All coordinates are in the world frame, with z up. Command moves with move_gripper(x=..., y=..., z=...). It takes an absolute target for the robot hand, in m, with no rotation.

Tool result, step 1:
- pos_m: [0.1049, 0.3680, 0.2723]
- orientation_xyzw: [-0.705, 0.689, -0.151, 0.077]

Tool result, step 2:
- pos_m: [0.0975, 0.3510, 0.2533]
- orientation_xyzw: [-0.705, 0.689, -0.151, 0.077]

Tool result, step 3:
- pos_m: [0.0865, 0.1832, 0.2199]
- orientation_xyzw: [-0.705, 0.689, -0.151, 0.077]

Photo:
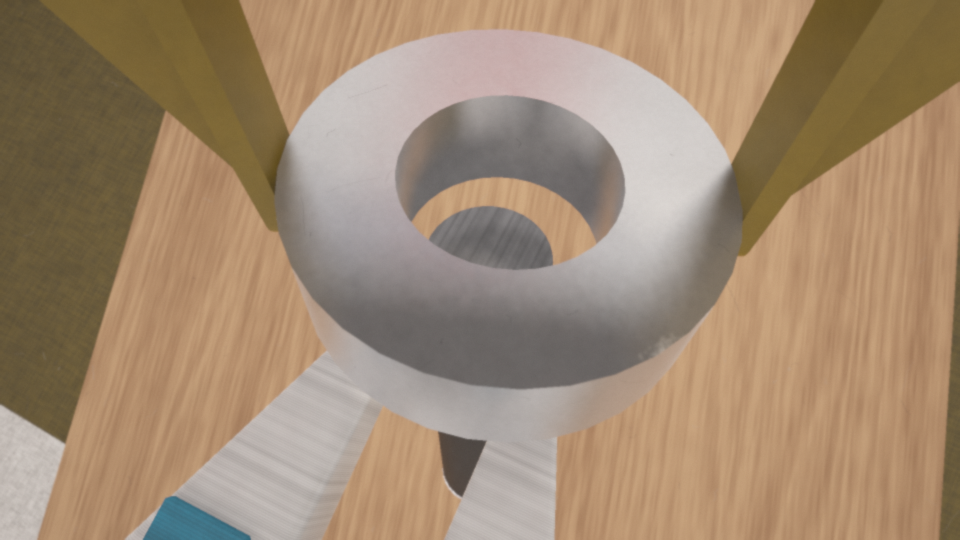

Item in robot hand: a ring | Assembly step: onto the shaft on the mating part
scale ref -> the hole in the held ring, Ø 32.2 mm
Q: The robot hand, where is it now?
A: [0.0865, 0.1832, 0.2199]

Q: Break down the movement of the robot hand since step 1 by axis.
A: [-0.0184, -0.1848, -0.0524]

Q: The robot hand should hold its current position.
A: move_gripper(x=0.0865, y=0.1832, z=0.2199)
